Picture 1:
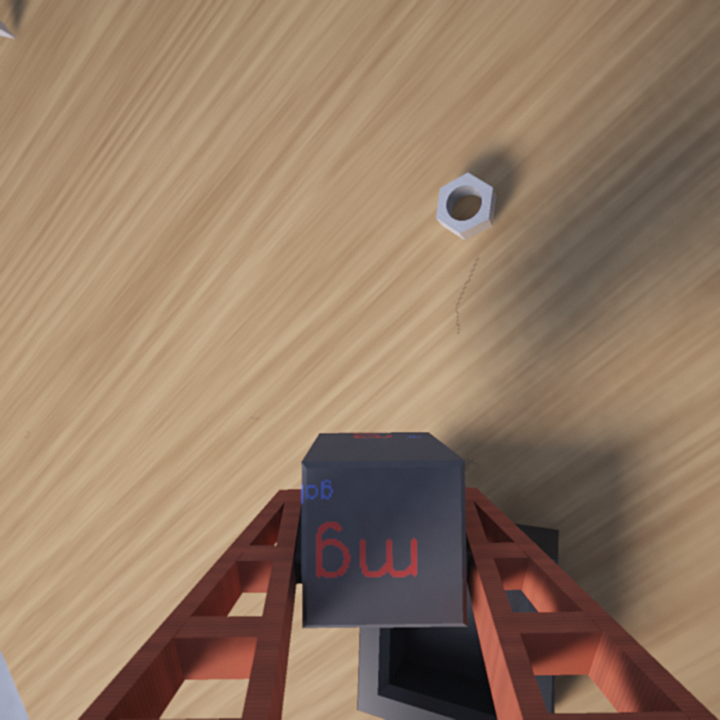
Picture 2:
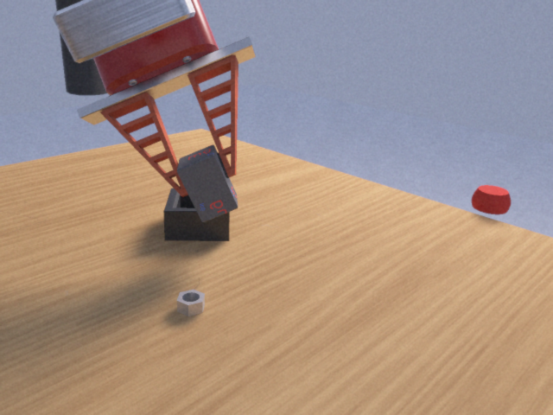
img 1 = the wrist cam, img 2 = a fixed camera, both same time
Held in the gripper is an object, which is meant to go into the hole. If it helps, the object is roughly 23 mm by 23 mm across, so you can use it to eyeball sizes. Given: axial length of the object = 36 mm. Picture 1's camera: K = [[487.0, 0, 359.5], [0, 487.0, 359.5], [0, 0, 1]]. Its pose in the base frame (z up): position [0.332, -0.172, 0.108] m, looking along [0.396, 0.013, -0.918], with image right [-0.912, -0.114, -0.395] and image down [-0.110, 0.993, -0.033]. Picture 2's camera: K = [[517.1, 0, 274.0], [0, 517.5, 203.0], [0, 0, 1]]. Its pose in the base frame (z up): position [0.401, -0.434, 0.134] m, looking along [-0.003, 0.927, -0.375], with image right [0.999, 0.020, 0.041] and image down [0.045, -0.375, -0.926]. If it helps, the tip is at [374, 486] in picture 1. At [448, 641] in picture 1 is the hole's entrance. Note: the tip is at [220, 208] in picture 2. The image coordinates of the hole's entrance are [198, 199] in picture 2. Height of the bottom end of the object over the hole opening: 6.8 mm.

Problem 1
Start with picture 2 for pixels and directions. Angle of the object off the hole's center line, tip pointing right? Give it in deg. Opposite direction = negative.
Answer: 24
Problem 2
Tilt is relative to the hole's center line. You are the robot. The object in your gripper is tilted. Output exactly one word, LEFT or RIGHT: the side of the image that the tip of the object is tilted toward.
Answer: RIGHT
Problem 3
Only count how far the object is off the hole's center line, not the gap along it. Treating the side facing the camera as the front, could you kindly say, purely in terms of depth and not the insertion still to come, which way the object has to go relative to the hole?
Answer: Toward the back
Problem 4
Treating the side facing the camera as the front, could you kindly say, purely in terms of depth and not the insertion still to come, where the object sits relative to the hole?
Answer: In front of it
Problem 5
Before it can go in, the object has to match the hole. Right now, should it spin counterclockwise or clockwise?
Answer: clockwise
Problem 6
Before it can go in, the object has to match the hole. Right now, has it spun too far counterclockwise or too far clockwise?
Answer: counterclockwise
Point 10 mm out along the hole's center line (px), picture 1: [437, 667]
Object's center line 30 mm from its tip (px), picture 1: [382, 532]
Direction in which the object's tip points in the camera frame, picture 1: [-0.01, 0.03, 1.00]
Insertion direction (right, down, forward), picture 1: [0.39, 0.03, 0.92]
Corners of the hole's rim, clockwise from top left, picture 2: [179, 191], [219, 192], [218, 207], [175, 206]
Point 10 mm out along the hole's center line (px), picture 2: [198, 185]
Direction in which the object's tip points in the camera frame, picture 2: [0.36, 0.85, 0.38]
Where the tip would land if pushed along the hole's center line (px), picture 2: [220, 218]
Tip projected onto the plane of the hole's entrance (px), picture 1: [385, 480]
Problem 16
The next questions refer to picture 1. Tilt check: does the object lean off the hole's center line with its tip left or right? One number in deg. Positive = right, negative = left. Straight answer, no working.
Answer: -24
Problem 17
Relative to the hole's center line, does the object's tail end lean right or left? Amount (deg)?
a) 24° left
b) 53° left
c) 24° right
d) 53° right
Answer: c
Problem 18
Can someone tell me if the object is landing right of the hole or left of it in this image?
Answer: It's landing left of it.
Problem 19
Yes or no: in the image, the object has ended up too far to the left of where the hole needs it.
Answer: Yes
